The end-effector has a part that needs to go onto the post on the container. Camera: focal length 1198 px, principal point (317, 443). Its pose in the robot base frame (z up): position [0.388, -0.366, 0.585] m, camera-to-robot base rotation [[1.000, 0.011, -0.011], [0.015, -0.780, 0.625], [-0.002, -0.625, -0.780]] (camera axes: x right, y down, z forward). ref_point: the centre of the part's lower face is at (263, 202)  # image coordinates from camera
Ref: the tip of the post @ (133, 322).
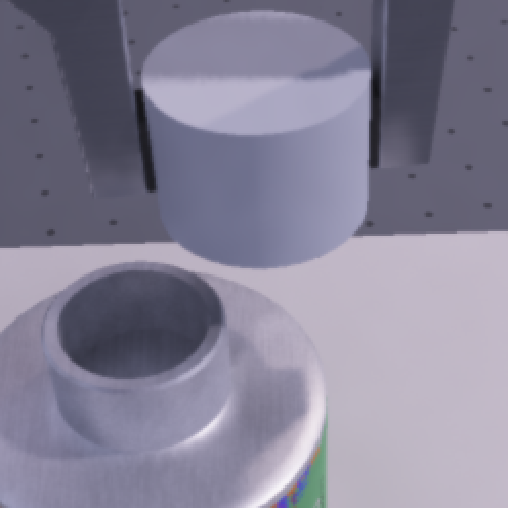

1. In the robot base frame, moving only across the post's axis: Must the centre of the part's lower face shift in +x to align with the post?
No
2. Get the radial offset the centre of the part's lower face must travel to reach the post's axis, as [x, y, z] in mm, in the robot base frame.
[-23.6, -19.1, 0.0]
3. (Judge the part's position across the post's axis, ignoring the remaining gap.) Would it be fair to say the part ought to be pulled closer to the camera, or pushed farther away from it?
pulled
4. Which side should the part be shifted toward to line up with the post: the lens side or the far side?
the lens side
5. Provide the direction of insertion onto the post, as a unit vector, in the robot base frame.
[0.00, 0.00, -1.00]
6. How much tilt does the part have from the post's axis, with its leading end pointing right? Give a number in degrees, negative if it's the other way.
0
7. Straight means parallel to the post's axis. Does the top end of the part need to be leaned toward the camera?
Yes
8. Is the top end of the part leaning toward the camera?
No
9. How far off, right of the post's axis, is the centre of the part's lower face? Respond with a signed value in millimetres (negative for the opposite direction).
26
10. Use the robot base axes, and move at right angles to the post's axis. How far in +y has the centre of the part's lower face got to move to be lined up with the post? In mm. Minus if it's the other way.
-19
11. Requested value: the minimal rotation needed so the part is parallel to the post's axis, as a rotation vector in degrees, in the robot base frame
[3, 1, 0]
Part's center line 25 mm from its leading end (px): (257, 83)
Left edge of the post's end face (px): (43, 331)
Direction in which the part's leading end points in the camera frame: [0.01, 0.66, 0.75]
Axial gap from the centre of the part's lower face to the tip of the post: 12 mm
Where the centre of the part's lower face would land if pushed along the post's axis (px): (265, 253)
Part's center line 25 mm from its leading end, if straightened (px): (258, 87)
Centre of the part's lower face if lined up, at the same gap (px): (124, 272)
